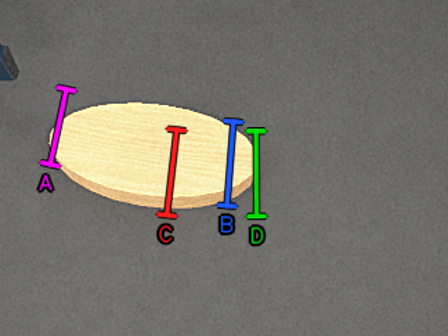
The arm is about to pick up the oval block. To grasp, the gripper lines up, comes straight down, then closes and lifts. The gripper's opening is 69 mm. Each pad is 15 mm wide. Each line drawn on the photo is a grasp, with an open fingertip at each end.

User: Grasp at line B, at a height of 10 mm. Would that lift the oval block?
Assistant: Yes.
